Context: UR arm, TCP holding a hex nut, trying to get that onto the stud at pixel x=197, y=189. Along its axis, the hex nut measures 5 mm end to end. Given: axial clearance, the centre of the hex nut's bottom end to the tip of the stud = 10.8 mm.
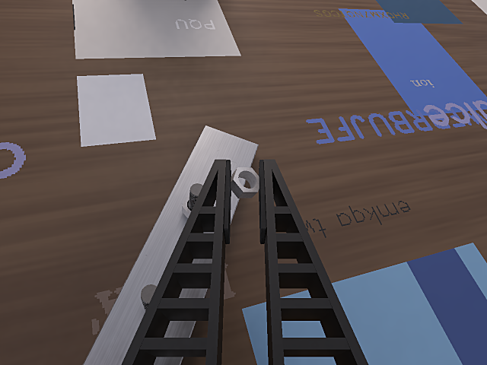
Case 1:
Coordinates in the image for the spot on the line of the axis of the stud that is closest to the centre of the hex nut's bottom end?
(200, 174)

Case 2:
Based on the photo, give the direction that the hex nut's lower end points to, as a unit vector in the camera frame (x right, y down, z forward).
[-0.40, 0.46, 0.79]

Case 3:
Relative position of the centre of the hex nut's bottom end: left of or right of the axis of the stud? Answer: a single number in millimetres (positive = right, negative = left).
+15

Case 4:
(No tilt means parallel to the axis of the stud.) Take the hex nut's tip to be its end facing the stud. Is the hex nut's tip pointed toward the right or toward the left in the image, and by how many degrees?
Toward the left, 12.5°

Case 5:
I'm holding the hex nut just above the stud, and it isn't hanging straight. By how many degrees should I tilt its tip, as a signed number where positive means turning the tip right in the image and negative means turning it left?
12.5°

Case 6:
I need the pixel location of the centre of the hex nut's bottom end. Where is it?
(241, 186)

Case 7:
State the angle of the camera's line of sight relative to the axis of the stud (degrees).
30.9°

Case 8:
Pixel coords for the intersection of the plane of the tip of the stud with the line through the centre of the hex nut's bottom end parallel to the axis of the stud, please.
(236, 200)
